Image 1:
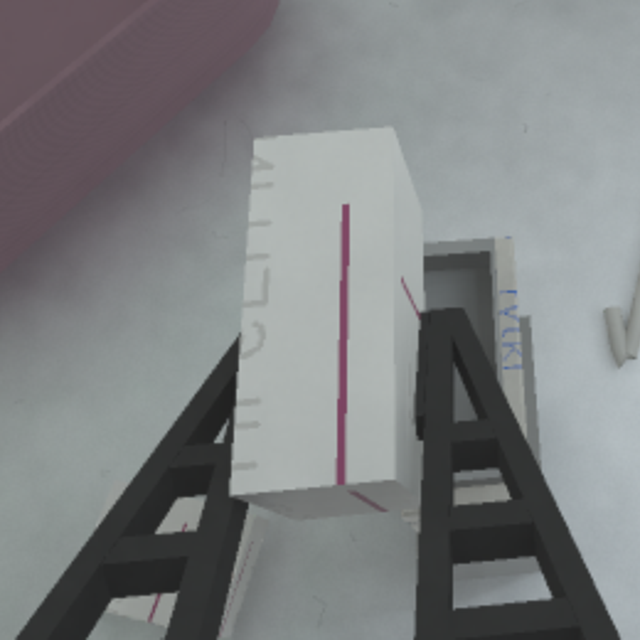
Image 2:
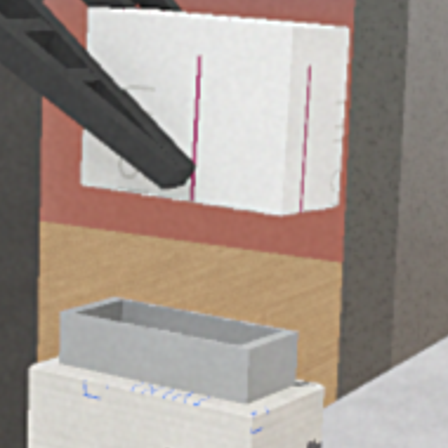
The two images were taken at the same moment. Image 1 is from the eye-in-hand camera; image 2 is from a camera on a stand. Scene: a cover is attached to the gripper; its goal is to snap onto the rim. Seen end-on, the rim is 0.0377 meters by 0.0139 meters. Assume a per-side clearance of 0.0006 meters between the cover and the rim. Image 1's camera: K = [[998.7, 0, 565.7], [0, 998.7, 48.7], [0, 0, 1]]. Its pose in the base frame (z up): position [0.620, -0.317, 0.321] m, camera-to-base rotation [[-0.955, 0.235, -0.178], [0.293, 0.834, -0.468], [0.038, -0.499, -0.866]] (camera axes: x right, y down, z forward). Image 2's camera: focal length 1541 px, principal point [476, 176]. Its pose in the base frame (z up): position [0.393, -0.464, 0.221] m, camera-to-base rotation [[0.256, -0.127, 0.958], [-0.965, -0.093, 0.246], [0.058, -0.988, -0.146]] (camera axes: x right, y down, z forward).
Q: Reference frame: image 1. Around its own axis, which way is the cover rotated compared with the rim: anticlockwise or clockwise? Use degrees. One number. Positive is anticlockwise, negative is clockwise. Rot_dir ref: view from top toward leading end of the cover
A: 0

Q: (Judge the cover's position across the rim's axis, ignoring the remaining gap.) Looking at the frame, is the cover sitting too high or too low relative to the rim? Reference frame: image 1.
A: Too low

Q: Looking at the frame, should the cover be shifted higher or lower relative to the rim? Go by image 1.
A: Higher

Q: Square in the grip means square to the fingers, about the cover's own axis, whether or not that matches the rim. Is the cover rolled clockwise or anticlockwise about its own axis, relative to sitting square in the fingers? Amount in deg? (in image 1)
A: 0°

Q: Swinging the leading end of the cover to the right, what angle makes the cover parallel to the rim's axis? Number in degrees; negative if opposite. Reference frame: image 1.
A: -2

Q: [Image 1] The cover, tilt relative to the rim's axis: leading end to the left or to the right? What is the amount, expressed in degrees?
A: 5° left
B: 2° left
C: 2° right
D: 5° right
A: C
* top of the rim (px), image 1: [457, 353]
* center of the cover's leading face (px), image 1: [364, 355]
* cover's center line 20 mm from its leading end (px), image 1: [336, 317]
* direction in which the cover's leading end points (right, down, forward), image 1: [0.00, 0.50, 0.87]
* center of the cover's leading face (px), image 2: [208, 195]
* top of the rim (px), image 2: [178, 321]
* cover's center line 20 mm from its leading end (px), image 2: [215, 78]
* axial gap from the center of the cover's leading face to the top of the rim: 19 mm
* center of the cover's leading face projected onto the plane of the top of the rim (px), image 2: [205, 304]
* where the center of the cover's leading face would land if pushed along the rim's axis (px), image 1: [380, 383]
